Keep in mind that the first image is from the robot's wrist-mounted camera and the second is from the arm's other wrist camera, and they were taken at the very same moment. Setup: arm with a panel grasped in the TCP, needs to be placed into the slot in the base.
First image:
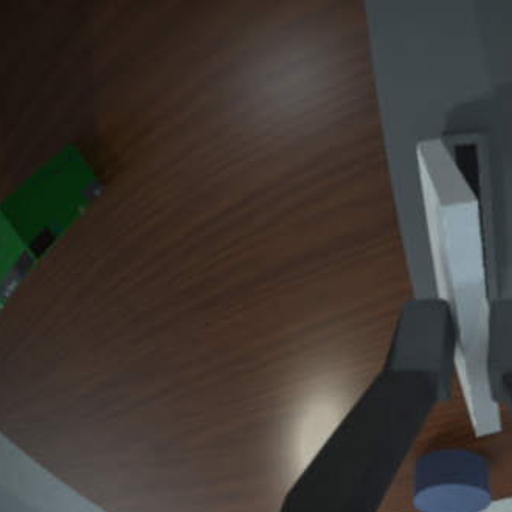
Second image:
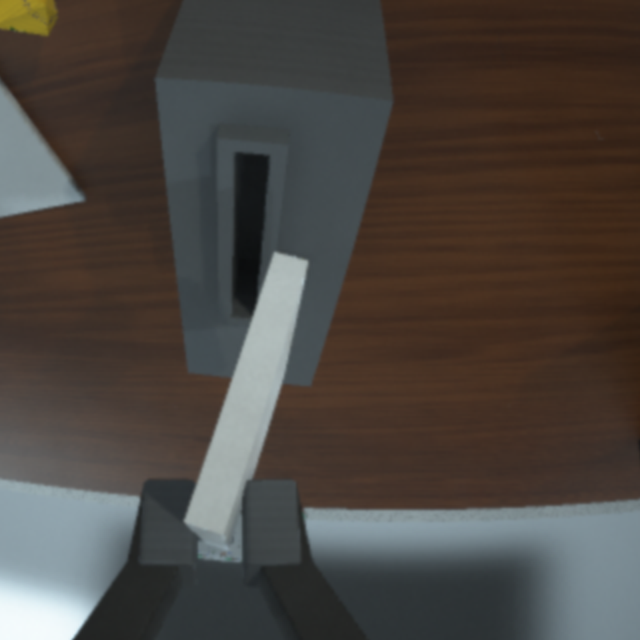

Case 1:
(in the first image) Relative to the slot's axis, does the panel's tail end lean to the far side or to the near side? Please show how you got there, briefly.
Leading end at [441, 240]
30 mm back along its center line: [459, 294]
If it were straight, that would be at [438, 307]
The difference has a component of 11.5 px to the near side
At about 3.26 px/mm, that's 11.5 / 3.26 = 3.5 mm
Its tail end leans asin(3.5 / 30) = 7° that way, so its leading end points to the far side
So: near side
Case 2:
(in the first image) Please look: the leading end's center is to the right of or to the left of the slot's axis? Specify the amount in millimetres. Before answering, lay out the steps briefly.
Leading end at [441, 240], slot at [473, 231]
Gap along the axis ≈ 14.0 mm
Pushed straight in, it lands at [442, 216]
Its miss has a component of 30.8 px left
Scale that way ≈ 3.16 px/mm
Offset = 30.8 / 3.16 = 9.7 mm
So: 9.7 mm left
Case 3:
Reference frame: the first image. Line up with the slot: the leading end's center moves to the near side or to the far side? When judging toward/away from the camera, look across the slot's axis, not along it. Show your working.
The first image: leading end at [441, 240], slot at [473, 231]
The second image: leading end at [280, 324], slot at [246, 251]
Let g be the gap along the axis, d the offset away from the first image's camera, and s the offset to the right in the first image
s ≈ -9.8 mm
In the first image it looks 1.8 mm out along the axis: 0.52 g + 0.85 d + 0.05 s = 1.8
In the second image it looks 14.9 mm out along the axis: 0.8 g - 0.59 d - 0.03 s = 14.9
Solving: g = 14.0 mm, d = -5.8 mm
So: far side
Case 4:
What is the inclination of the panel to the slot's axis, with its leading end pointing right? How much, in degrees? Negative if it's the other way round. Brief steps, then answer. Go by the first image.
Leading end at [441, 240]
30 mm back along its center line: [459, 294]
If it were straight, that would be at [438, 307]
The difference has a component of 21.7 px right
At about 4.22 px/mm, that's 21.7 / 4.22 = 5.1 mm
Its tail end leans asin(5.1 / 30) = 10° that way, so its leading end points left
So: -10
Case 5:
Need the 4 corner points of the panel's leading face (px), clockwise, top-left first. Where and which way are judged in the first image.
[416, 142], [439, 138], [462, 320], [444, 324]
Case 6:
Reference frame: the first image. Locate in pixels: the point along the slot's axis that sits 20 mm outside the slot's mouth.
[475, 267]
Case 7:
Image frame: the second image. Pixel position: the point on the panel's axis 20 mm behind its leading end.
[254, 409]
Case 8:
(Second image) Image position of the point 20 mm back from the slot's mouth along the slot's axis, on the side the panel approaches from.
[236, 329]
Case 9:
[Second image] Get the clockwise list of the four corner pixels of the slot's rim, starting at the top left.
[234, 152], [269, 156], [255, 320], [231, 317]
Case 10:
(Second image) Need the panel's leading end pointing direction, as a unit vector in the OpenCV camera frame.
[0.31, -0.86, 0.41]
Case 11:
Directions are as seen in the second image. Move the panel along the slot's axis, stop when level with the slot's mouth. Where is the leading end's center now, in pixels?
[285, 272]
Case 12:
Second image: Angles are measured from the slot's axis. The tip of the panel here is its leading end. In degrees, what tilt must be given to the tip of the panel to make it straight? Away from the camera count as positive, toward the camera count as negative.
+6°
